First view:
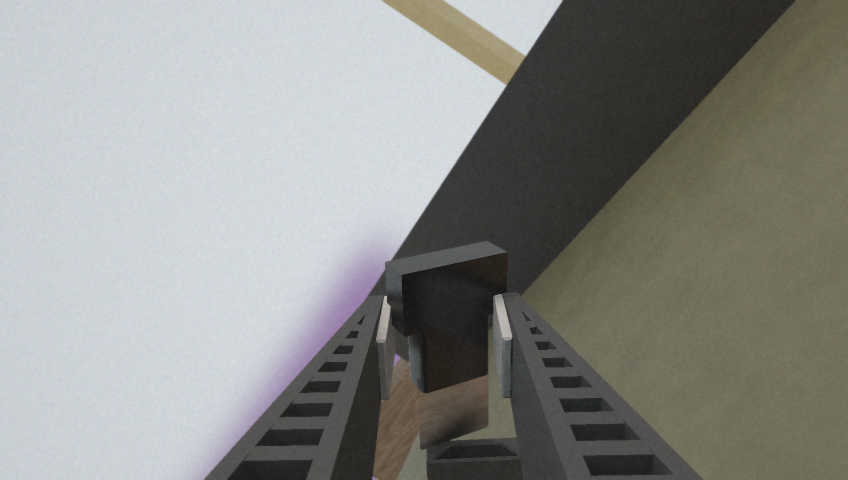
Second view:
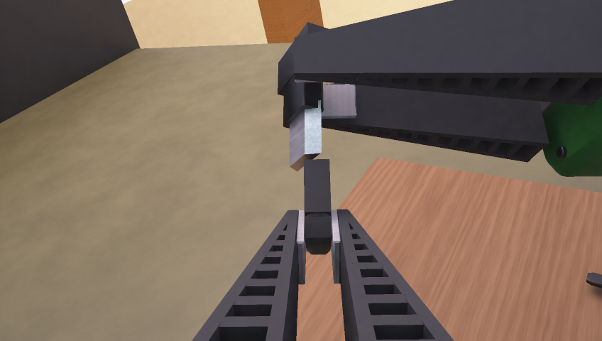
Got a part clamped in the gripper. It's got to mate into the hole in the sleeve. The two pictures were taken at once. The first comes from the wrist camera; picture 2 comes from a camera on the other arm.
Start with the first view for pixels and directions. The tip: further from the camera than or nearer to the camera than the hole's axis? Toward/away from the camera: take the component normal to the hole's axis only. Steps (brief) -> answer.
The first view: tip at (450, 433), hole at (475, 450)
The second view: tip at (302, 161), hole at (316, 171)
Let g be the gap along the axis, d the offset away from the first view's camera, and s the offset to the right in the first view
s ≈ -6.2 mm
In the first view it looks 4.2 mm out along the axis: 0.8 g + 0.6 d + 0.01 s = 4.2
In the second view it looks -5.0 mm across the axis (right is positive): -1.0 d + 0.01 s = -5.0
Solving: g = 1.6 mm, d = 4.9 mm
So: Further
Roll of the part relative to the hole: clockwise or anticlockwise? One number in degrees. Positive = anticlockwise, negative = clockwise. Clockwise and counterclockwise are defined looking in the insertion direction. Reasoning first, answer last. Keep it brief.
Across its tip, its midline runs from (419, 444) to (480, 423)
Matched to the hole, that would run from (416, 434) to (485, 433)
So it's rolled about 28° anticlockwise
So: 28
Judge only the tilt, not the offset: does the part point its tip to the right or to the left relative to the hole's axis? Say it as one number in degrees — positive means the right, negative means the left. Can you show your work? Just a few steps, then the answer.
Tip at (450, 433)
30 mm back along its center line: (448, 330)
If it were straight, that would be at (444, 330)
The difference has a component of 4.3 px to the right
At about 4.05 px/mm, that's 4.3 / 4.05 = 1.1 mm
Its tail end leans asin(1.1 / 30) = 2° that way, so its tip points to the left
So: -2
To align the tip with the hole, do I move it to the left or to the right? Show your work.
Tip at (450, 433), hole at (475, 450)
Gap along the axis ≈ 1.6 mm
Pushed straight in, it lands at (451, 439)
Its miss has a component of 24.1 px to the left
Scale that way ≈ 3.87 px/mm
Offset = 24.1 / 3.87 = 6.2 mm
So: Right
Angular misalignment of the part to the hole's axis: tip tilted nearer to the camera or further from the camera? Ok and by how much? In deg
1° further
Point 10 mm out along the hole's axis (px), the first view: (474, 416)
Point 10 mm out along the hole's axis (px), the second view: (316, 146)
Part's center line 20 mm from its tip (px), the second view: (302, 112)
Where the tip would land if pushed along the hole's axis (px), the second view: (302, 166)
